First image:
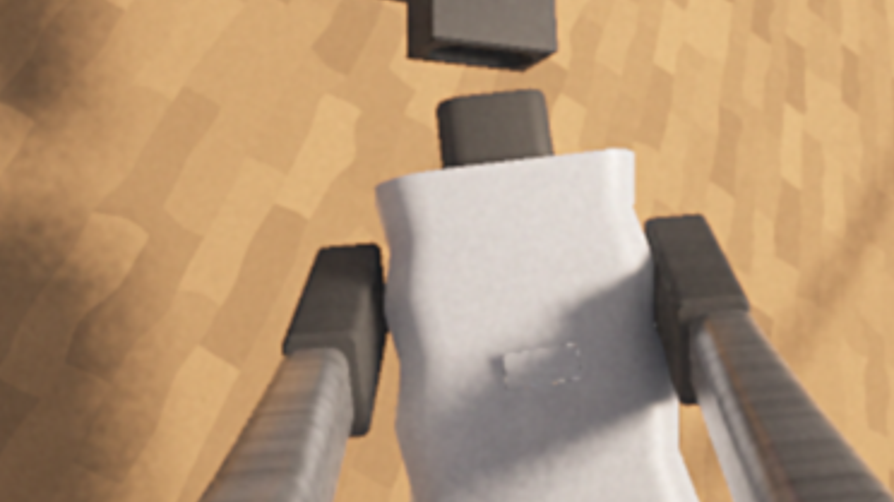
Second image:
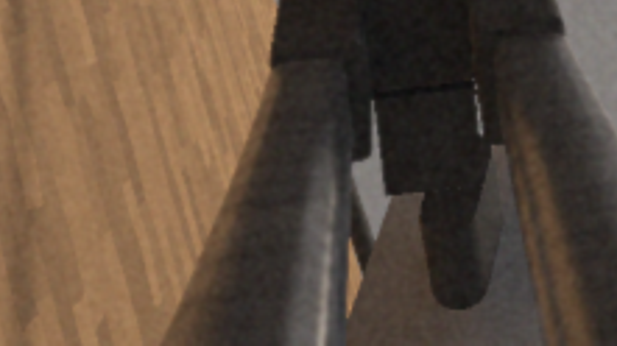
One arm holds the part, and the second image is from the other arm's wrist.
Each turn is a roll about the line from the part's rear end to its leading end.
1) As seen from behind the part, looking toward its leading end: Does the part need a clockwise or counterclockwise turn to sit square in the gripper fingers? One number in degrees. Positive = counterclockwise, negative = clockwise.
+8.6
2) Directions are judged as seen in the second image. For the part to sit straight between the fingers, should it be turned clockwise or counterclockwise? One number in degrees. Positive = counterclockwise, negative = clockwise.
-8.6
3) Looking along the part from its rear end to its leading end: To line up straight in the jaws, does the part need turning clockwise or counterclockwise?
counterclockwise
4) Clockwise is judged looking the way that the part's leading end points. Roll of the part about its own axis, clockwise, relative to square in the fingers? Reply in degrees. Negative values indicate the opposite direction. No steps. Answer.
+8.6
